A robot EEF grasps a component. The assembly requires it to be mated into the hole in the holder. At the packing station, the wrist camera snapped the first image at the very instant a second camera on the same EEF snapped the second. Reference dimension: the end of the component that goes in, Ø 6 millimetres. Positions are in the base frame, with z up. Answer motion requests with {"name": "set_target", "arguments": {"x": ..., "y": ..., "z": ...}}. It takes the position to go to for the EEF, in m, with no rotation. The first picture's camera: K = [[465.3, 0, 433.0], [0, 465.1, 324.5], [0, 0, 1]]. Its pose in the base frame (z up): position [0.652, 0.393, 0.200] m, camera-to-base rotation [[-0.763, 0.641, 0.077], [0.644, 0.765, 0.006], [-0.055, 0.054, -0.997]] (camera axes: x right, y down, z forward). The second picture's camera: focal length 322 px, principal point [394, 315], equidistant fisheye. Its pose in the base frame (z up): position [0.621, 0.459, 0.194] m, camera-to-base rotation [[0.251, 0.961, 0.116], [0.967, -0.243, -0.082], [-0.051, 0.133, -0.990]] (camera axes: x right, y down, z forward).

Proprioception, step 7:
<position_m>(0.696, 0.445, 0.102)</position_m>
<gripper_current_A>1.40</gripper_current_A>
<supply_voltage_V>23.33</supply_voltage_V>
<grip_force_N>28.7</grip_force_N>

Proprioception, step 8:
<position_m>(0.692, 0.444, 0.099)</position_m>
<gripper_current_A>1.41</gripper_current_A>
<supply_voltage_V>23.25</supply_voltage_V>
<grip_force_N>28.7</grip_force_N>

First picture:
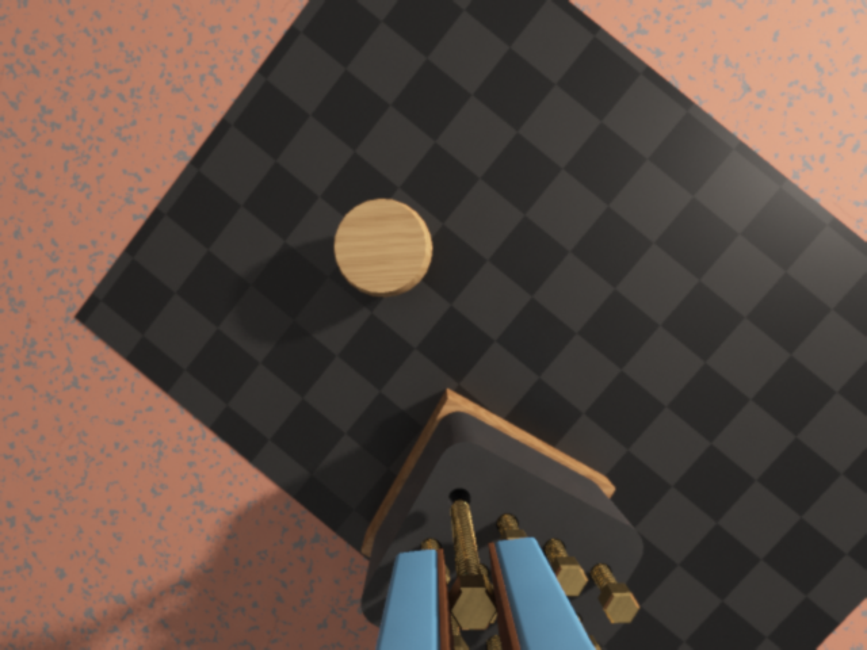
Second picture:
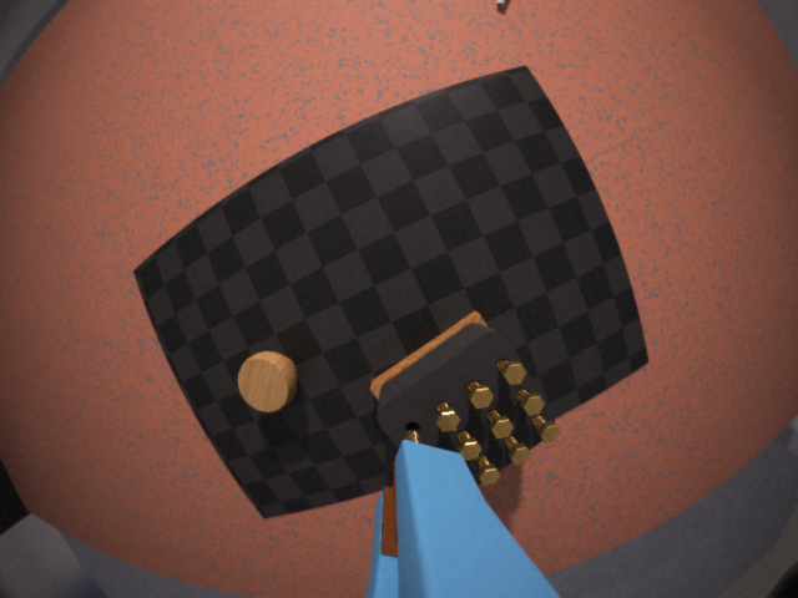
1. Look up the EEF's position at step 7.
(0.696, 0.445, 0.102)
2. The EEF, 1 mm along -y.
{"name": "set_target", "arguments": {"x": 0.692, "y": 0.443, "z": 0.099}}
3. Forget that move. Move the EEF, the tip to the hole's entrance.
{"name": "set_target", "arguments": {"x": 0.692, "y": 0.444, "z": 0.091}}
